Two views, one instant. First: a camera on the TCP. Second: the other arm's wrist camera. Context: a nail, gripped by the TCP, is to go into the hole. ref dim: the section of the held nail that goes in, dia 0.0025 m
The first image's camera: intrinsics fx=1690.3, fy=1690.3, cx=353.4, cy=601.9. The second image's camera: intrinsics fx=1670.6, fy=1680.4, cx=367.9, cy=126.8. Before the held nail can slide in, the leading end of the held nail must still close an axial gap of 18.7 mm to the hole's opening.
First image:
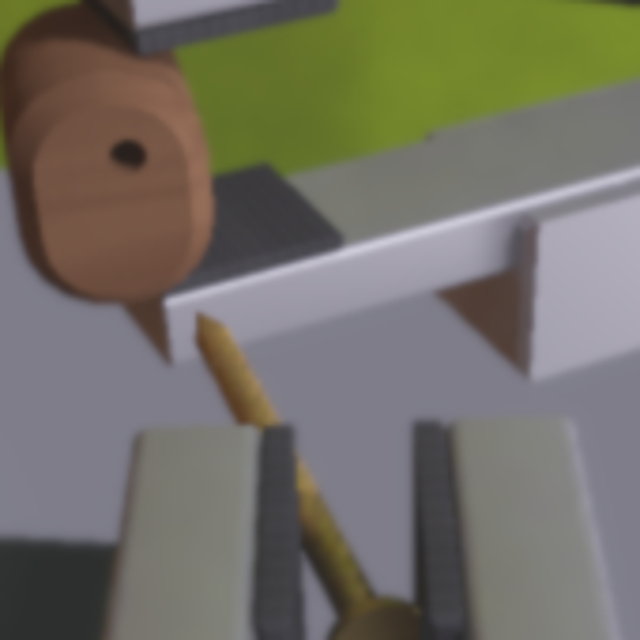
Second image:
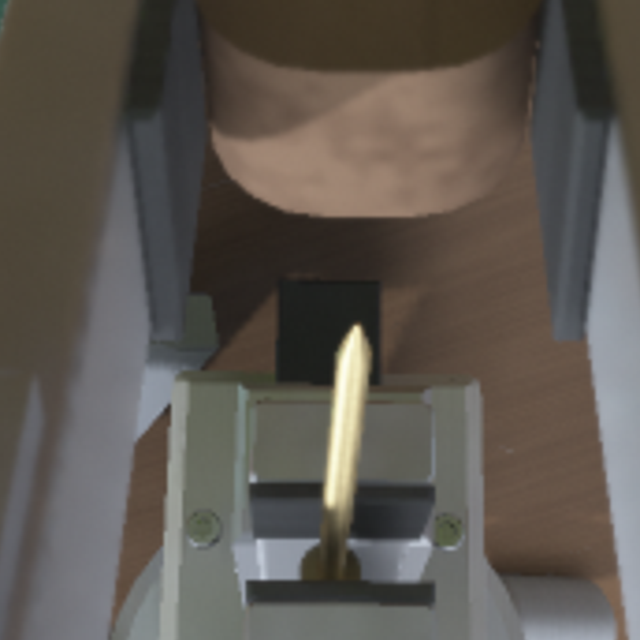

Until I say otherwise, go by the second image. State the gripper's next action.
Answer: Swing the nail's rear end 4 degrees right and 5 degrees to the far side, pivoting on its leading end. Shift the nail 3 mm left and 2 mm to the far side. Then slide it straight in.
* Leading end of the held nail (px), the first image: (199, 313)
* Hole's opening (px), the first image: (127, 157)
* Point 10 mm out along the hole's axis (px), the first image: (145, 218)
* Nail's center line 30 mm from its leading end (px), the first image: (325, 548)
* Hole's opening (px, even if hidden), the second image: (307, 146)
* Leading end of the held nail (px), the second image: (357, 324)
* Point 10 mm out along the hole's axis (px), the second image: (312, 231)
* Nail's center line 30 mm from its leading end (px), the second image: (335, 524)
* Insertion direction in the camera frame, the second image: [0.00, -0.59, -0.81]
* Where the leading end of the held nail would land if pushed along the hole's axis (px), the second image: (356, 176)
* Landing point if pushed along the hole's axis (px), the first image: (161, 190)
